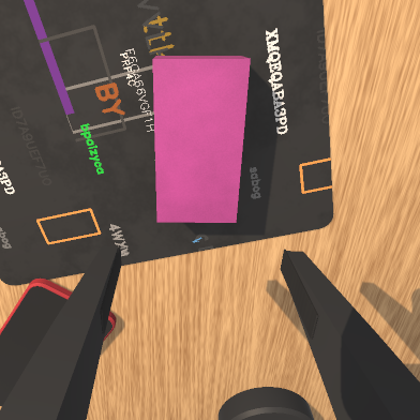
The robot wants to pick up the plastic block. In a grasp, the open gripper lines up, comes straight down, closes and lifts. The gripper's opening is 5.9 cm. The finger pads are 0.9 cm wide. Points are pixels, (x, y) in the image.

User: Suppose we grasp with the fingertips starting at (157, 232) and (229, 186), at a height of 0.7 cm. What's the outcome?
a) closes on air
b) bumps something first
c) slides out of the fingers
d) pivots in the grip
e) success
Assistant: b
